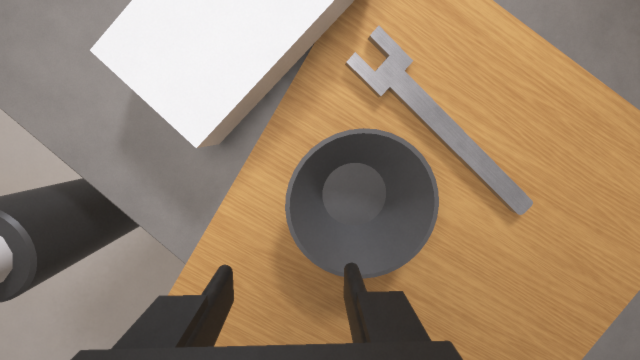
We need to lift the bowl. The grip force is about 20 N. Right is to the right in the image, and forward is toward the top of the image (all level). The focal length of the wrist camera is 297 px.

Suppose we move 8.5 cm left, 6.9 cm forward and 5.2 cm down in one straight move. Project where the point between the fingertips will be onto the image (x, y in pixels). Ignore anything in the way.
(150, 133)

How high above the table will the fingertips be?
8.3 cm

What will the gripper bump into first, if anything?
Nothing

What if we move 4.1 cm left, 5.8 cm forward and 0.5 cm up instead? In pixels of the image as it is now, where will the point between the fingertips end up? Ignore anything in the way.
(188, 160)

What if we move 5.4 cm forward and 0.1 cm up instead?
(286, 169)

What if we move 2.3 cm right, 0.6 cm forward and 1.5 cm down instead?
(335, 256)

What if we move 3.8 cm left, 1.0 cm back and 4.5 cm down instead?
(233, 262)

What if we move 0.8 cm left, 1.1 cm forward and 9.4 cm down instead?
(287, 207)

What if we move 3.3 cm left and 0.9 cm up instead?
(211, 294)

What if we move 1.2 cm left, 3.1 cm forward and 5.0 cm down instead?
(274, 194)
